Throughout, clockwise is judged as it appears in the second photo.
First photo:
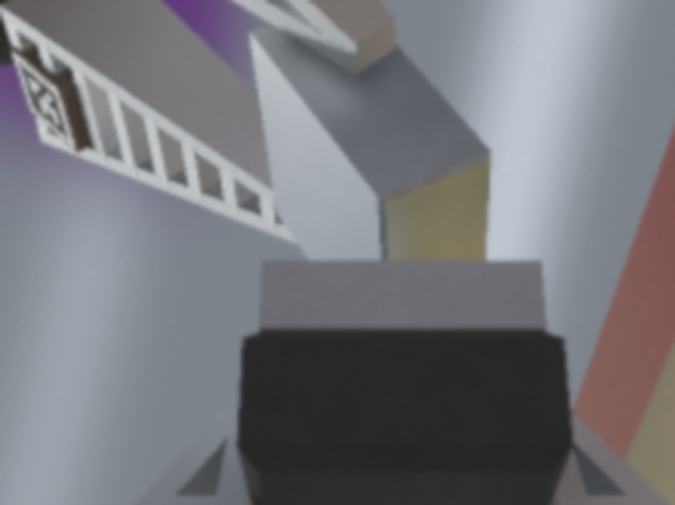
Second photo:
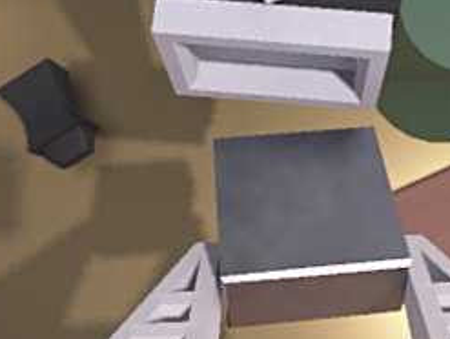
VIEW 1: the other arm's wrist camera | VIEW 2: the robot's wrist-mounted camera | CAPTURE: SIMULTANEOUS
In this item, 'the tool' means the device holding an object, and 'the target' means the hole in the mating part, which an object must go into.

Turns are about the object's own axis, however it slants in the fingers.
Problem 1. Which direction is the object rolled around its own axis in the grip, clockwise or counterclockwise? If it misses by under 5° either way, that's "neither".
neither

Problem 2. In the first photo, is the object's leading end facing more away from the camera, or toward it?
toward

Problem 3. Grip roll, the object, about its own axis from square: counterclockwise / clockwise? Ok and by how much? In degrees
clockwise, 0.6°
